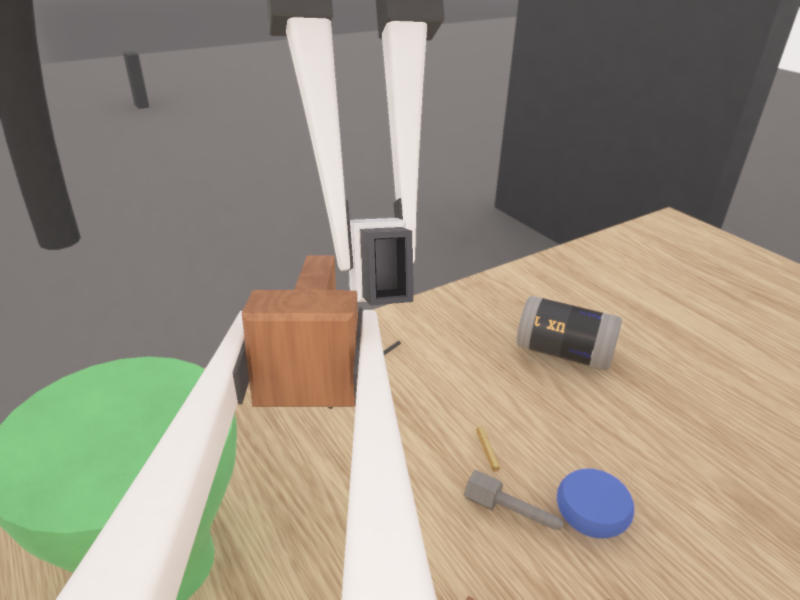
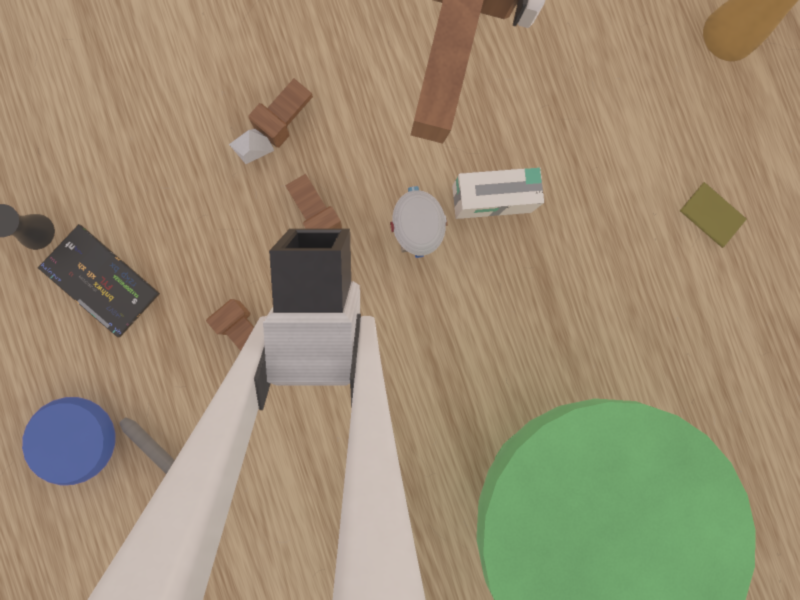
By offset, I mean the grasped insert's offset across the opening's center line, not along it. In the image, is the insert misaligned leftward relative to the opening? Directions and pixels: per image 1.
Yes
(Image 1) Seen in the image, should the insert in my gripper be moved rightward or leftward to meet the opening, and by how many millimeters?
Rightward, 20.4 mm
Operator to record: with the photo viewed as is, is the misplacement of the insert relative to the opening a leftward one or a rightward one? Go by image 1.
Leftward
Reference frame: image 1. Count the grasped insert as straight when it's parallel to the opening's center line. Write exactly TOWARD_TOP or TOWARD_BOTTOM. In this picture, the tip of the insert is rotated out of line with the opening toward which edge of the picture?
TOWARD_TOP
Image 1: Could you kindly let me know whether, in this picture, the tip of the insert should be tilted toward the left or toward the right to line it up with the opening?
The tip should be tilted toward the left.
